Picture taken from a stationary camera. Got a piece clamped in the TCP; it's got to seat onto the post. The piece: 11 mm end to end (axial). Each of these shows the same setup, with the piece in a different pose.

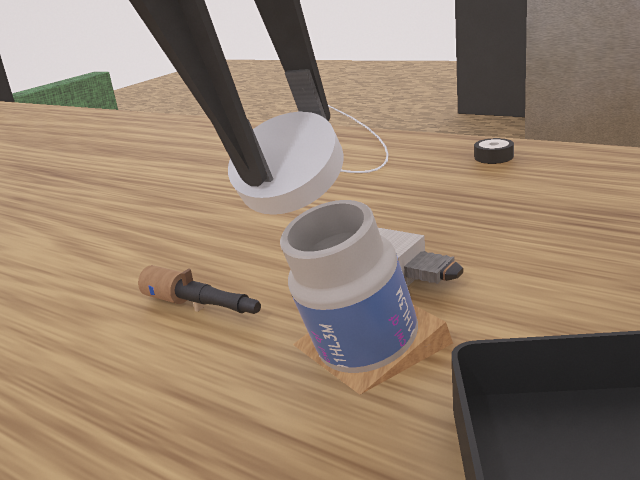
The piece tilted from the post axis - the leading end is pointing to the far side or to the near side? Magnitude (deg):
Far side, 16°
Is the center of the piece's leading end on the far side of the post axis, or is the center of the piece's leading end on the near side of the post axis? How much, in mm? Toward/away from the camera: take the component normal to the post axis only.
Near side, 2.6 mm
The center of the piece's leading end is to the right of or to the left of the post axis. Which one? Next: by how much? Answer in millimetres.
Left, 5.5 mm
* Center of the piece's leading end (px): (290, 170)
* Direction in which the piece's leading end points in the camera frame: [0.34, 0.59, 0.74]
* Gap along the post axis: 34.5 mm

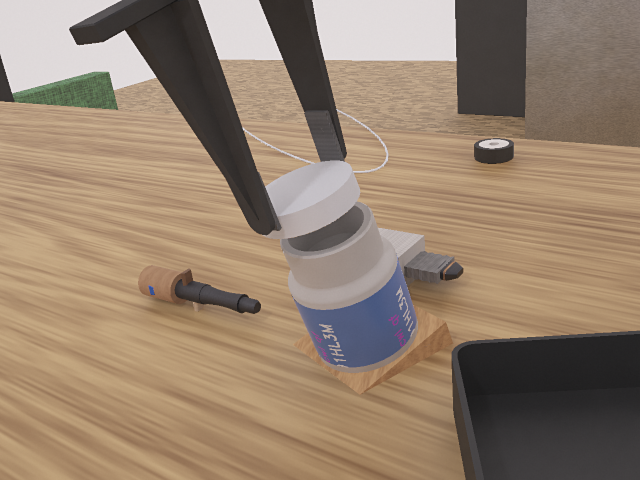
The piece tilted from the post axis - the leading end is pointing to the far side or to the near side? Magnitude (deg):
Near side, 6°
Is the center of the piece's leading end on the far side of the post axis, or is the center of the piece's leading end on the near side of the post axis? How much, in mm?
Near side, 3.3 mm
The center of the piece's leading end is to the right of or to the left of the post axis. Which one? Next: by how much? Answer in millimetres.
Left, 4.0 mm
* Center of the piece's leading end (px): (309, 209)
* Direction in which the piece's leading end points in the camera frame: [0.36, 0.83, 0.43]
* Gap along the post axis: 13.6 mm

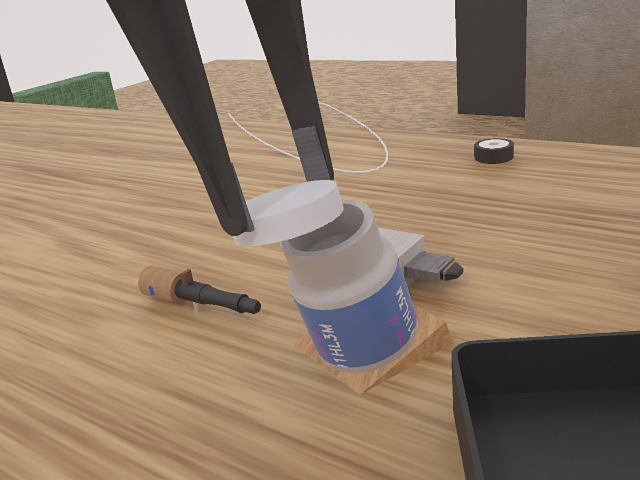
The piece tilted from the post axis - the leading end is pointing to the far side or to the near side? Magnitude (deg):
Near side, 15°
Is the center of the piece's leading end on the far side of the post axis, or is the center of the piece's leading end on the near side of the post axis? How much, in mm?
Near side, 16.5 mm
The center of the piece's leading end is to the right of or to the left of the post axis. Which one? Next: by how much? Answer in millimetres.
Left, 14.7 mm
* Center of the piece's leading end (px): (289, 224)
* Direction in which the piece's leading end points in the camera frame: [0.28, 0.92, 0.28]
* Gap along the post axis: 17.7 mm

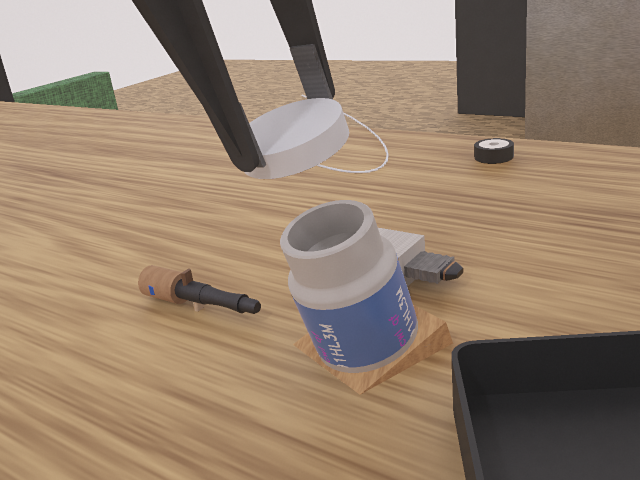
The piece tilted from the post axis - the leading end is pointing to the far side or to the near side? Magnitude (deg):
0°
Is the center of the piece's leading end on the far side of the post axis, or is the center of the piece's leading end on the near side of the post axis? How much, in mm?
0.0 mm
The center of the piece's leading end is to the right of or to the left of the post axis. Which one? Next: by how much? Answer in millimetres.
0.0 mm
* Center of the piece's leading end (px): (295, 148)
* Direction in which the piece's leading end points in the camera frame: [0.31, 0.79, 0.52]
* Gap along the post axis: 42.1 mm

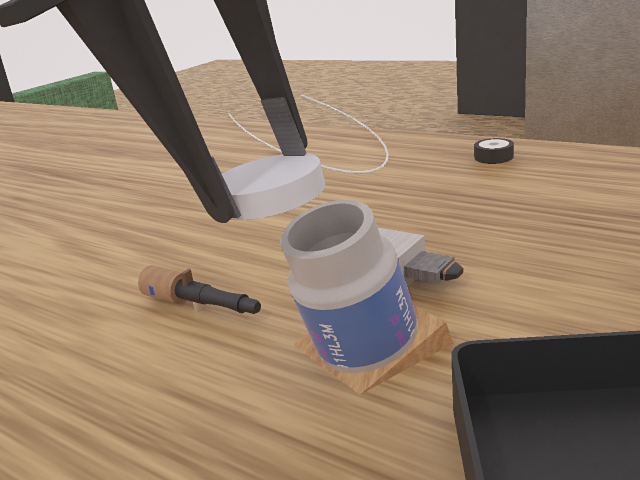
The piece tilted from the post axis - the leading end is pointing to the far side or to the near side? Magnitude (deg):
Near side, 8°
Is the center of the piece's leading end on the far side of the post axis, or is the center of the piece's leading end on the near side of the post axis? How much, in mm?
Near side, 5.9 mm
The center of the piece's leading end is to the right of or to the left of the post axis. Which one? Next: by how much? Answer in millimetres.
Left, 17.9 mm
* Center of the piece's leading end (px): (270, 197)
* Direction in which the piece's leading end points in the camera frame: [0.22, 0.90, 0.39]
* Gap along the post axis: 27.8 mm

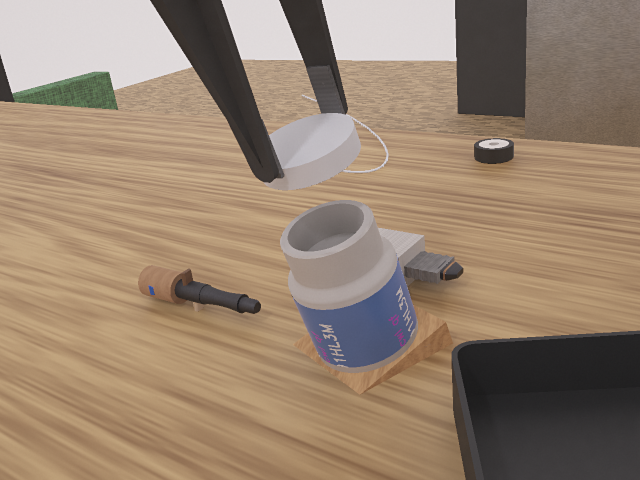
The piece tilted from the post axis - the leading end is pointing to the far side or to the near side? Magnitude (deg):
Far side, 1°
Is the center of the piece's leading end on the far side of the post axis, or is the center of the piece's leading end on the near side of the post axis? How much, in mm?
Far side, 17.3 mm
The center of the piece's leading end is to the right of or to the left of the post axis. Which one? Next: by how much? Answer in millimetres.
Right, 4.6 mm
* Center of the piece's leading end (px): (310, 160)
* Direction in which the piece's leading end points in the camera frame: [0.32, 0.78, 0.53]
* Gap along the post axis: 26.1 mm

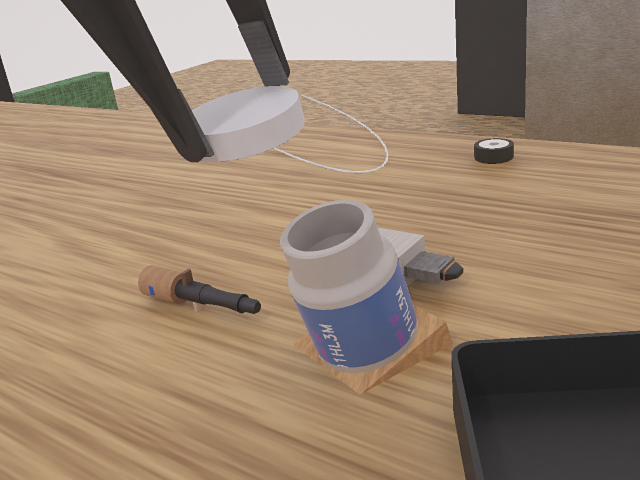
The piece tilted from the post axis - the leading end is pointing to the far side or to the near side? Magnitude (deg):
Near side, 1°
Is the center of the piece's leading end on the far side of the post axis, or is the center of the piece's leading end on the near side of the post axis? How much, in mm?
Near side, 9.0 mm
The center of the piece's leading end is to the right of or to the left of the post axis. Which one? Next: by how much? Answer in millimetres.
Left, 16.9 mm
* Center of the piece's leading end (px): (246, 134)
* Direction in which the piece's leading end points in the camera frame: [0.22, 0.84, 0.50]
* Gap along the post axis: 59.5 mm

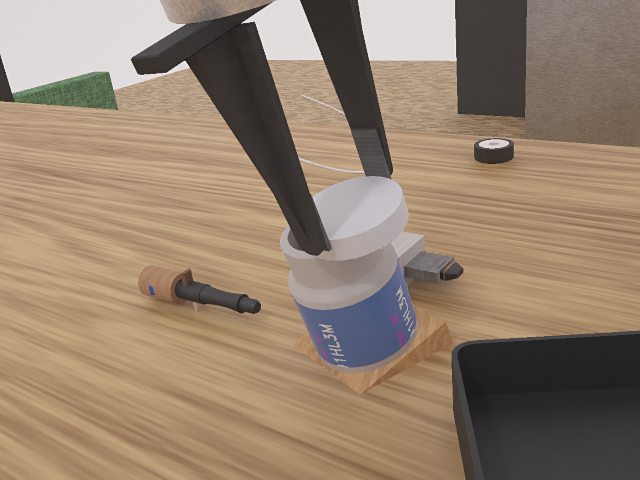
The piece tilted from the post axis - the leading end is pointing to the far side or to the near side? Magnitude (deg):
0°
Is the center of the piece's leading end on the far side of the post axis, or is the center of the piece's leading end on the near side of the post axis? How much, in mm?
Near side, 11.0 mm
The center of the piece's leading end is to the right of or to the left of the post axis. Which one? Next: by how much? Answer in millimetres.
Right, 13.0 mm
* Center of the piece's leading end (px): (355, 226)
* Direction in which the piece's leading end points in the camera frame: [0.31, 0.79, 0.52]
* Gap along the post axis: 0.8 mm
